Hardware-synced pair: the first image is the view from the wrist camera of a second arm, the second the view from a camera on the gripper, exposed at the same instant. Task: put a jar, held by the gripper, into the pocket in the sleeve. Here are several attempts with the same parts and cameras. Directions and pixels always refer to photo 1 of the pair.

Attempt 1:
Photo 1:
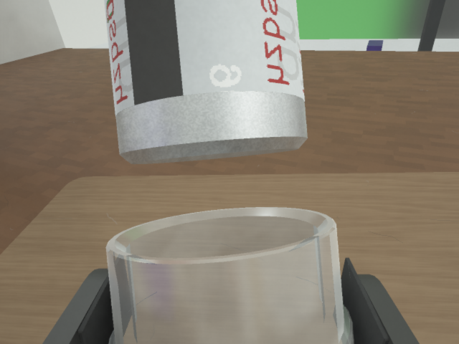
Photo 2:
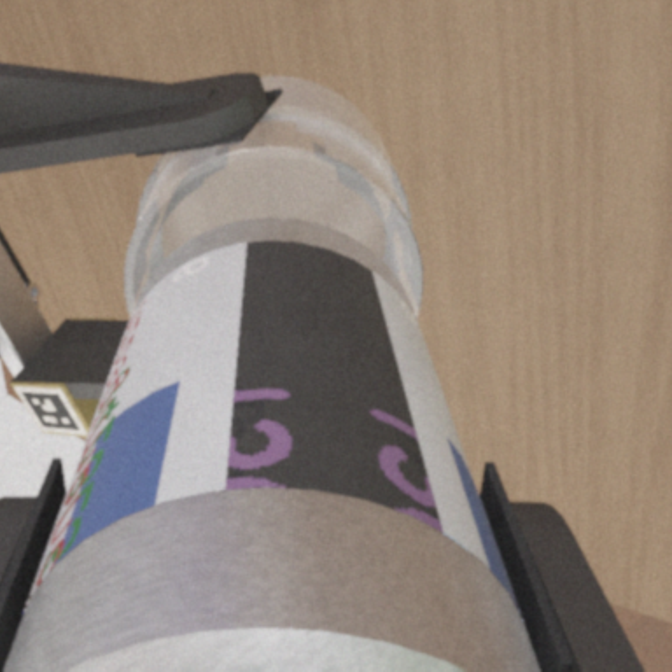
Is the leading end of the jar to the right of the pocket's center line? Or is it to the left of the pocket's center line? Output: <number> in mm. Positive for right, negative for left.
0
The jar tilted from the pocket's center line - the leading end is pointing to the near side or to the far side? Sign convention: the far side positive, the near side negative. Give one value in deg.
0
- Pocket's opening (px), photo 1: (222, 225)
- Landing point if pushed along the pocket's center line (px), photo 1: (222, 225)

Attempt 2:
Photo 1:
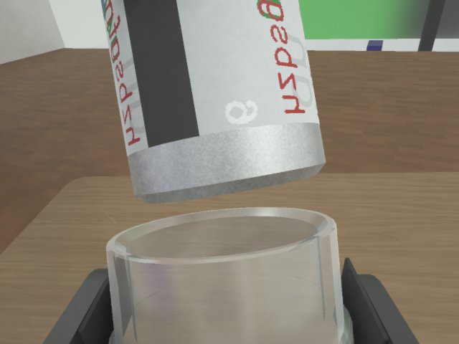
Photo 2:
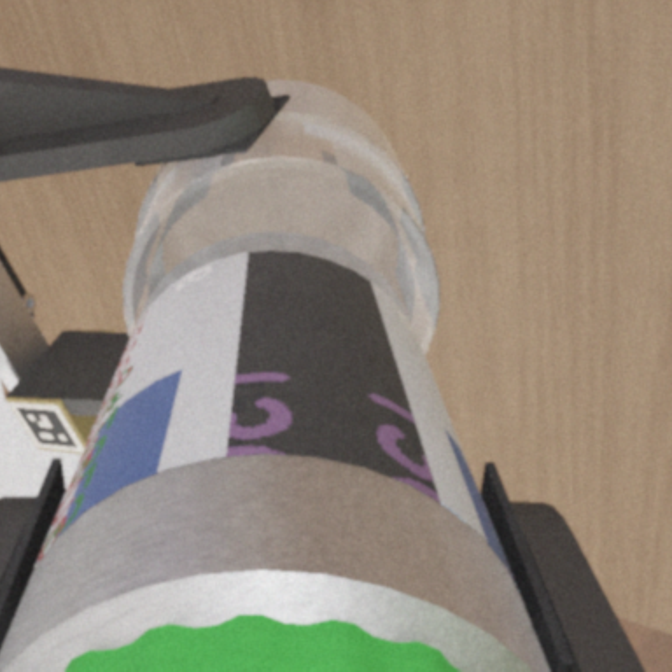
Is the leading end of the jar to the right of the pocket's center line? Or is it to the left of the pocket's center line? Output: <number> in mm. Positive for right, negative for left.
3
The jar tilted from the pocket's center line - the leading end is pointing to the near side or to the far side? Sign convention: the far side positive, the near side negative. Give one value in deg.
-1
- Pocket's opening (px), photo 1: (222, 225)
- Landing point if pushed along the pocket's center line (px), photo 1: (234, 225)
